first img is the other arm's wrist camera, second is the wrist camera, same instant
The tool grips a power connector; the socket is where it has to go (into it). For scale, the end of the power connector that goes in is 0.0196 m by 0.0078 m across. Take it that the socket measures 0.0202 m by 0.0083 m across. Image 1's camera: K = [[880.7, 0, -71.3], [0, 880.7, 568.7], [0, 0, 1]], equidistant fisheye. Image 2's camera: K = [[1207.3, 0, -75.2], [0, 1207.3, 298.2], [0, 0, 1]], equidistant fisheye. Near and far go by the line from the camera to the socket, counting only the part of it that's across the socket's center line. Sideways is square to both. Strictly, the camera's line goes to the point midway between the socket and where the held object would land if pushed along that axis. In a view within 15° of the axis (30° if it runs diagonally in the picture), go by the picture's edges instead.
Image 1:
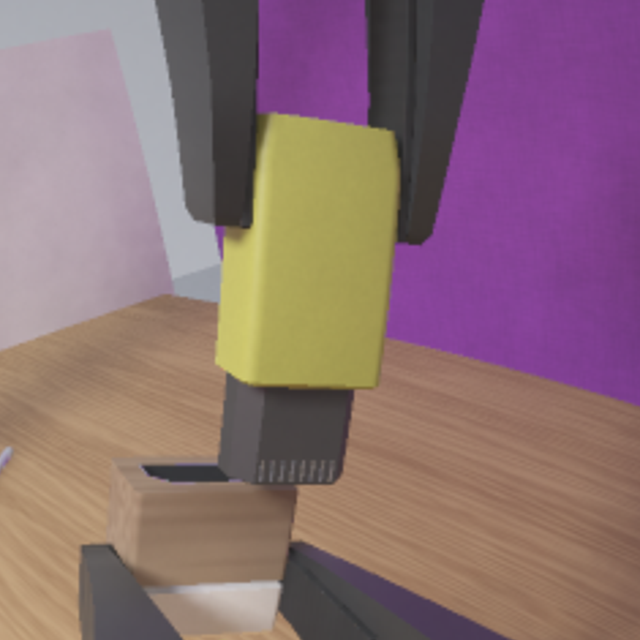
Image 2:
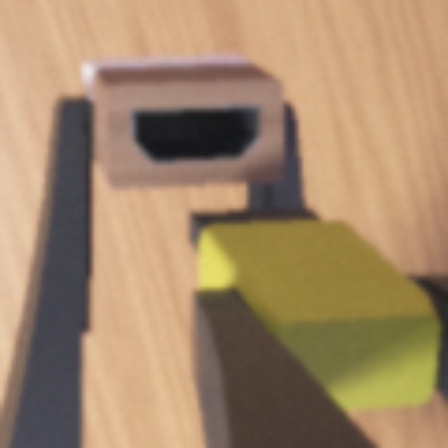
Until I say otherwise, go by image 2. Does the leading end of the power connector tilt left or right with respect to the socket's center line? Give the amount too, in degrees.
0.0°
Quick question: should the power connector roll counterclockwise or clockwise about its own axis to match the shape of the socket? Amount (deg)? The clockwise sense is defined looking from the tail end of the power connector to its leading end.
counterclockwise, 0.4°
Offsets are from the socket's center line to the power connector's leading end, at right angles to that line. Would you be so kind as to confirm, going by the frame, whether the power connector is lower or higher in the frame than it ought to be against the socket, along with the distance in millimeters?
Lower, 14.4 mm
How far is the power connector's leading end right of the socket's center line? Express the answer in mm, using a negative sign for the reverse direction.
8.2
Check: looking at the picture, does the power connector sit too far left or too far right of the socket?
Too far right
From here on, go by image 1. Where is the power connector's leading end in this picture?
[284, 475]
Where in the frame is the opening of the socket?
[204, 472]
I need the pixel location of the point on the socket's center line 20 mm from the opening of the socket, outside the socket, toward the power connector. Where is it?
[215, 355]
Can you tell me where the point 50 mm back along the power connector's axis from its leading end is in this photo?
[315, 140]
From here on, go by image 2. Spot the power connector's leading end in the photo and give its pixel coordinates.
[248, 232]
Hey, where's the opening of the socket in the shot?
[196, 134]
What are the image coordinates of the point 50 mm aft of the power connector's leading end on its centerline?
[350, 355]
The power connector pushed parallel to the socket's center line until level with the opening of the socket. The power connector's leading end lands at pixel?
[240, 223]
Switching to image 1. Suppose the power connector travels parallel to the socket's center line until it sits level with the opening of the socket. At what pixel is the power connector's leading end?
[280, 506]
